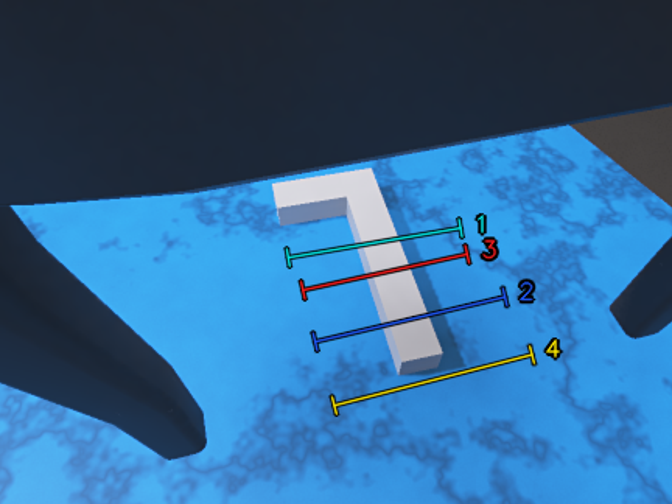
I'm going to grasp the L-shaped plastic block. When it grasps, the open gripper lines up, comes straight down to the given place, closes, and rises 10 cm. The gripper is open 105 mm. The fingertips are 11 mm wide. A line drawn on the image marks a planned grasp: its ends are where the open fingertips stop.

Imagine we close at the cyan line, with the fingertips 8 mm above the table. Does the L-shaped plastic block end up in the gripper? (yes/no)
yes
